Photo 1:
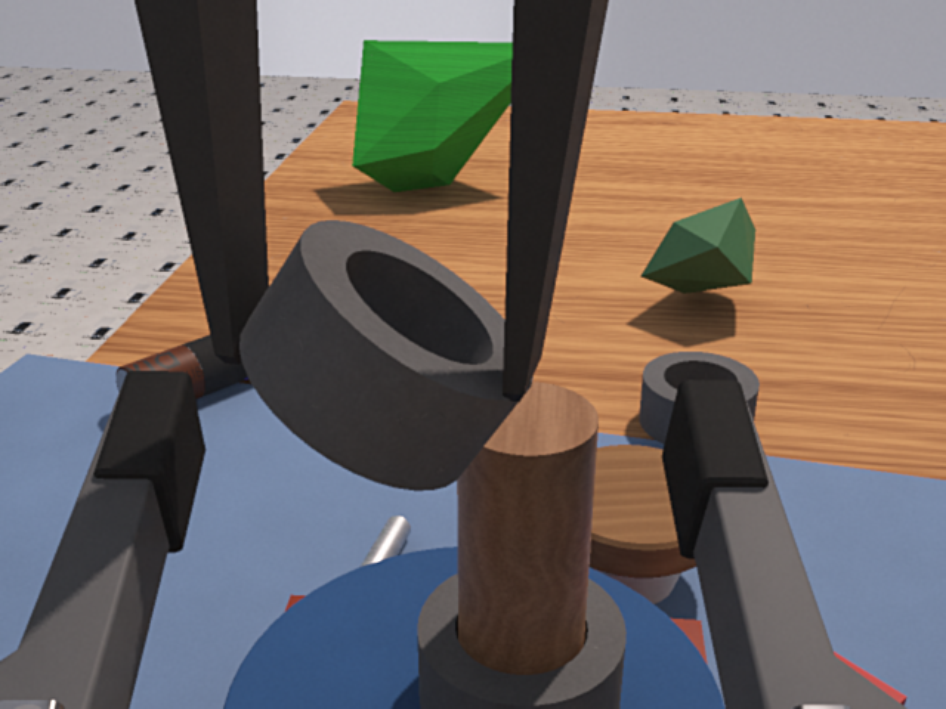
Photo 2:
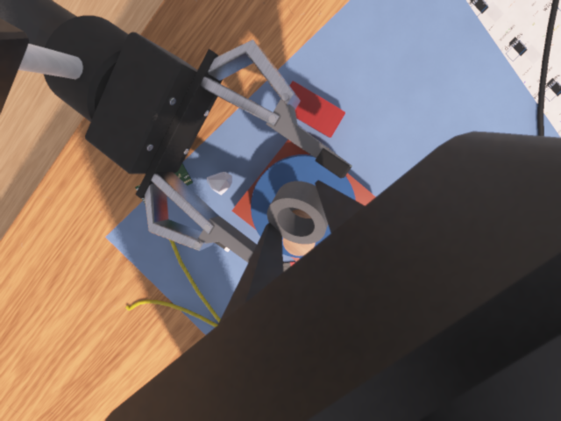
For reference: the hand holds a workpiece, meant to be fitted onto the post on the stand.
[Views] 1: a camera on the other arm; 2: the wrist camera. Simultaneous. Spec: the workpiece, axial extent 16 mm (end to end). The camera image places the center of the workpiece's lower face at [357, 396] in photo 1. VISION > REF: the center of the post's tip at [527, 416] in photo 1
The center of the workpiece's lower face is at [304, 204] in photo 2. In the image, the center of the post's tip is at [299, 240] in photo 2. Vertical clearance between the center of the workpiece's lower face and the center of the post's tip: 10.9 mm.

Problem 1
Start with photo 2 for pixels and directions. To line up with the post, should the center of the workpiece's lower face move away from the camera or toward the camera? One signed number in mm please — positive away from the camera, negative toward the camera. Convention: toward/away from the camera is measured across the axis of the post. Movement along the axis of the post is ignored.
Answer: +26.7
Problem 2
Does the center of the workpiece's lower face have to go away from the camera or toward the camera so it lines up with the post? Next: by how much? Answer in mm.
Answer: away, 26.7 mm
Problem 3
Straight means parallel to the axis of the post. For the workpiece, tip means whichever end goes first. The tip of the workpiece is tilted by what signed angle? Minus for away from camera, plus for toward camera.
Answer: +28°
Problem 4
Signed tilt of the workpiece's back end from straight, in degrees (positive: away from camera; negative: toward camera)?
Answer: +28°
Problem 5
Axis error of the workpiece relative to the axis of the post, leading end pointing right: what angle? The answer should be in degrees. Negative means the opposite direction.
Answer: +19
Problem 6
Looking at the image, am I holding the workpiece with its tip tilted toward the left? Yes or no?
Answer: No
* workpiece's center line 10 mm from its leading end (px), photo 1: [396, 341]
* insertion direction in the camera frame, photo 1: [0.00, 0.88, 0.47]
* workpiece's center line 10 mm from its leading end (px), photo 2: [298, 215]
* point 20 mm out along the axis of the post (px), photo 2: [299, 251]
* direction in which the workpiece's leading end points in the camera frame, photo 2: [0.35, -0.65, 0.68]
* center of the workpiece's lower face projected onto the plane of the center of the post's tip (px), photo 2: [303, 200]
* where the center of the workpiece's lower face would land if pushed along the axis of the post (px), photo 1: [361, 463]
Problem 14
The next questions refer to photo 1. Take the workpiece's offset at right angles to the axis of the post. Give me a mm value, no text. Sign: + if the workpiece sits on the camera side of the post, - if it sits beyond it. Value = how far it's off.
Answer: 12.0
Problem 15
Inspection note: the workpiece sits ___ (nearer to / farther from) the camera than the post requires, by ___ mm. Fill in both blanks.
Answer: Nearer to, 12.0 mm
